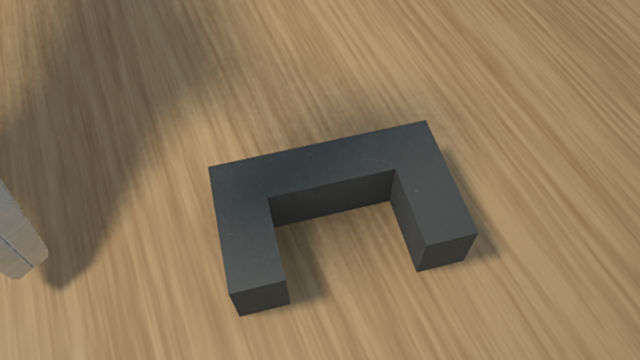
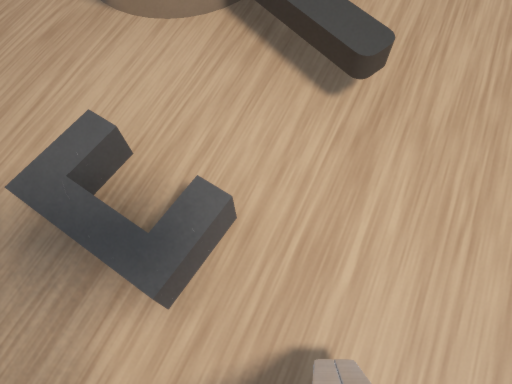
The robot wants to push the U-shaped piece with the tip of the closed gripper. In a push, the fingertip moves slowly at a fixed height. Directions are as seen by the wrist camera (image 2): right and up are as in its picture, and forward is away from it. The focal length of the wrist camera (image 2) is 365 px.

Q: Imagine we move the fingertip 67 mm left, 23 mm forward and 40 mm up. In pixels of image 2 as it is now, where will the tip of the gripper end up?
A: (156, 240)

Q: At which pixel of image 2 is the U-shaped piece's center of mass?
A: (118, 212)

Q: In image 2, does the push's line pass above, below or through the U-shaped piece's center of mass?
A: Through it

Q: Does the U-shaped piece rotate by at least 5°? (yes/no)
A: no

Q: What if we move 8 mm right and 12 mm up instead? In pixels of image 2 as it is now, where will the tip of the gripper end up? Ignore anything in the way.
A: (355, 331)

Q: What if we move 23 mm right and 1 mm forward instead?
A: (399, 365)
